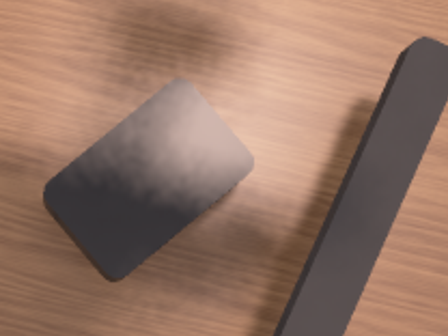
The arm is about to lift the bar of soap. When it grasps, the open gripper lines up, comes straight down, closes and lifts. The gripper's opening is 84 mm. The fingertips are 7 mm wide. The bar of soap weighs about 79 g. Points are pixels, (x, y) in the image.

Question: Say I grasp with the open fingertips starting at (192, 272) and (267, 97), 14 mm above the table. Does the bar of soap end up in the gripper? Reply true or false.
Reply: false
